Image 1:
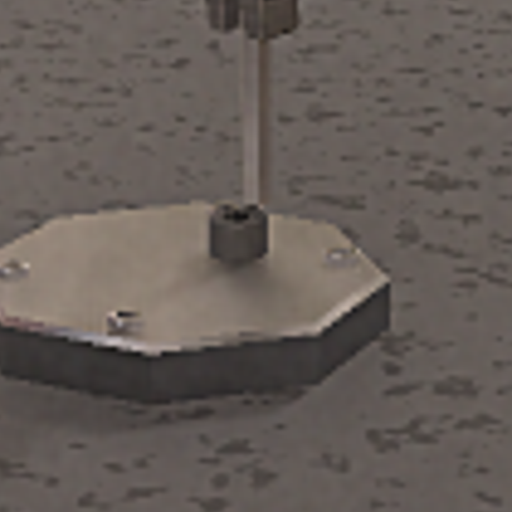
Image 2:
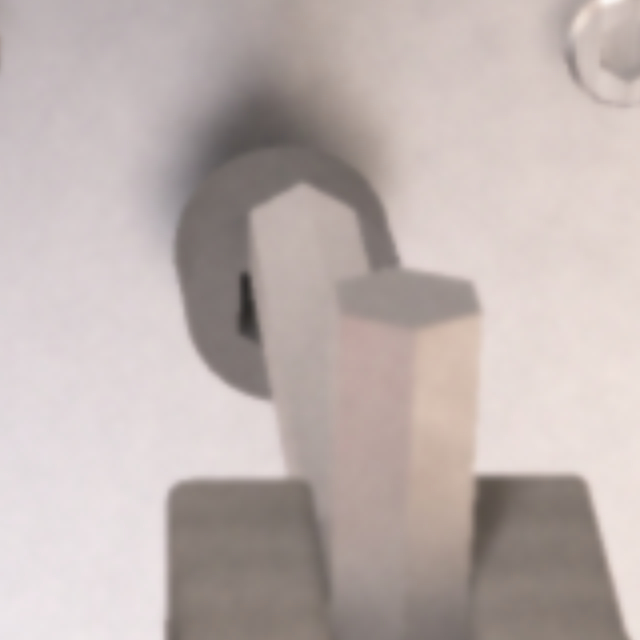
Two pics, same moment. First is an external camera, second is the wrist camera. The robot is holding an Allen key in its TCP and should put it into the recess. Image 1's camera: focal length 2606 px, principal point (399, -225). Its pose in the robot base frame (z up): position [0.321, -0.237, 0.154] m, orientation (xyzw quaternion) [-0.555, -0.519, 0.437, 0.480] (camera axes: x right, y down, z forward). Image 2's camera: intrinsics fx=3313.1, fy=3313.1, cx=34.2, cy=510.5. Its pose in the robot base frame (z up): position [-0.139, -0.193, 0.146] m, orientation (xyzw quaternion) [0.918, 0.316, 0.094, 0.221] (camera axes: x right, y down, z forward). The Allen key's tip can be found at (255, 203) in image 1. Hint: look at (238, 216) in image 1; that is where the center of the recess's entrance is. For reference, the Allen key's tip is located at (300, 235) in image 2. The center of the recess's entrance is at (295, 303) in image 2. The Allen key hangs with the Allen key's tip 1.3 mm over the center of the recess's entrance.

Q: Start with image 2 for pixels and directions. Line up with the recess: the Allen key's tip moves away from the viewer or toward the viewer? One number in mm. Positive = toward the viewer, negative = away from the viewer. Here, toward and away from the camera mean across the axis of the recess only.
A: -3.6

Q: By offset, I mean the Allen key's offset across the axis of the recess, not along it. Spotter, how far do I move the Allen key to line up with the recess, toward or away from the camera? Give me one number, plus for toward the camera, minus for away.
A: -3.6 mm
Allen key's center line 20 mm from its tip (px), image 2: (345, 440)

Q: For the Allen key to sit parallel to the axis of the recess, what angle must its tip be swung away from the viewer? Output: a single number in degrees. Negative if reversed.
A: -1.1
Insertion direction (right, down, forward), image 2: [-0.03, -0.47, 0.88]

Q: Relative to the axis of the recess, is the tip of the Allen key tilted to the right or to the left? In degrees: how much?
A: 1.0 deg right
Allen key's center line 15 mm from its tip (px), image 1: (255, 114)
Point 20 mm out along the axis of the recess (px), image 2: (349, 518)
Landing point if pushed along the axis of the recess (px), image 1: (255, 211)

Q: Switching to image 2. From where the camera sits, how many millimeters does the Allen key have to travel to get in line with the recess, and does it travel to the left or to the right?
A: 0.9 mm, to the left

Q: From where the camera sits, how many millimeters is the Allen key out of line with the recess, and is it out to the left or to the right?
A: 0.9 mm, to the right
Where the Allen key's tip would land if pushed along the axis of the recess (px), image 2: (297, 223)
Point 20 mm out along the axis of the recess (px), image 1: (238, 97)
